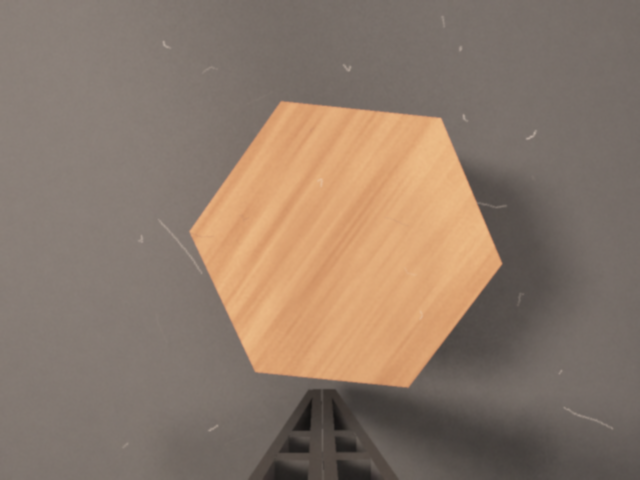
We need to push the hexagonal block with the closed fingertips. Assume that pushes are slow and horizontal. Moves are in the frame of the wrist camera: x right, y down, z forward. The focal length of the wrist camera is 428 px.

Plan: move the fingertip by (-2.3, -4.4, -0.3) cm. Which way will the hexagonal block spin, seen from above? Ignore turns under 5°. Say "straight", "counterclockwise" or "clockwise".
clockwise

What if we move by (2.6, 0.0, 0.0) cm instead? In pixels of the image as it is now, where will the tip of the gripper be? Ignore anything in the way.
(408, 402)
